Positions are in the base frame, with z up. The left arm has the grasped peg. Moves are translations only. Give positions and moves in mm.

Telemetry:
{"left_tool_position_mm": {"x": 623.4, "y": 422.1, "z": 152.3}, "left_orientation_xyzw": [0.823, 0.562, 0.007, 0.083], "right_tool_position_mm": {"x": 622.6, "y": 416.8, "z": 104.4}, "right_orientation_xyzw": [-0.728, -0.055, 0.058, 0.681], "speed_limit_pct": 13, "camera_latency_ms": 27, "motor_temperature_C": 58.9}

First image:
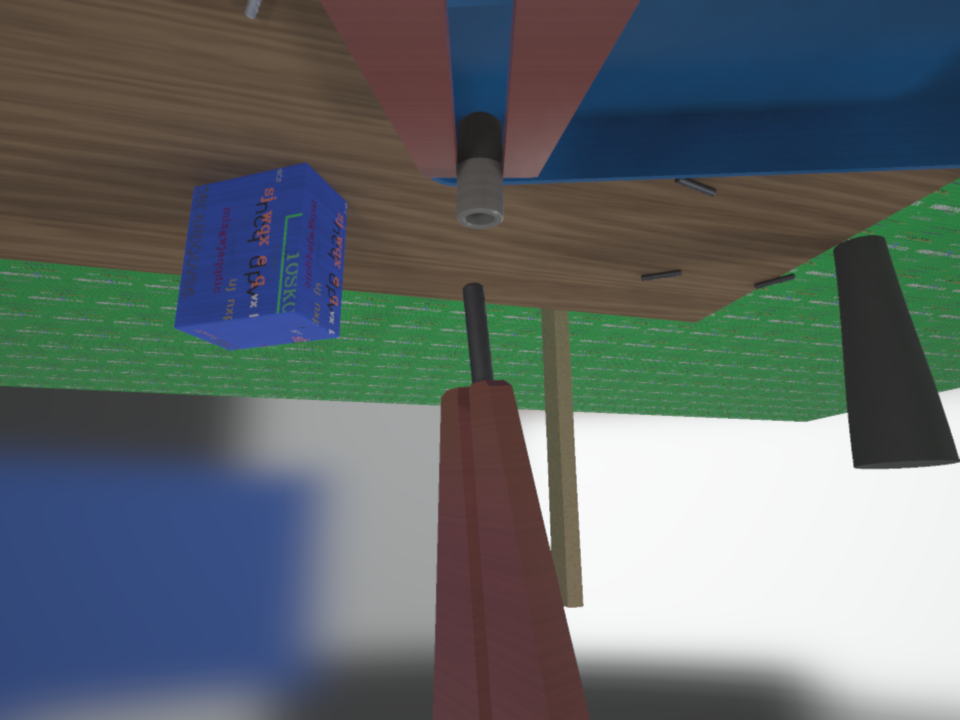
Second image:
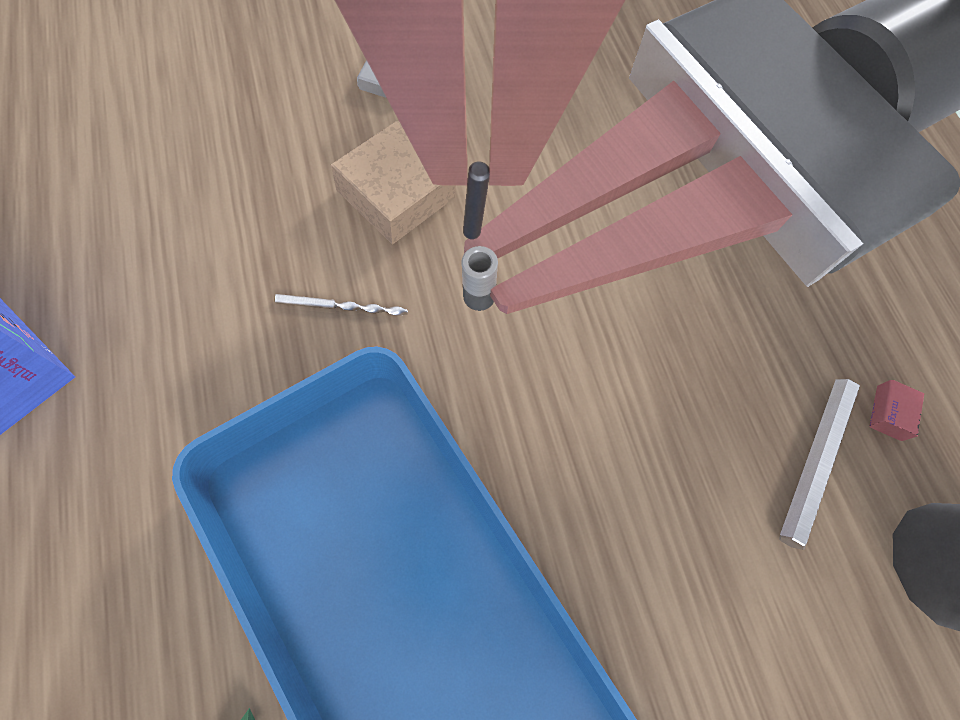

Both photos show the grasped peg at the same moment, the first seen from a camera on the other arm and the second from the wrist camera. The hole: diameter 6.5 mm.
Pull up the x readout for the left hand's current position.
623.4
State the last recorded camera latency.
27 ms
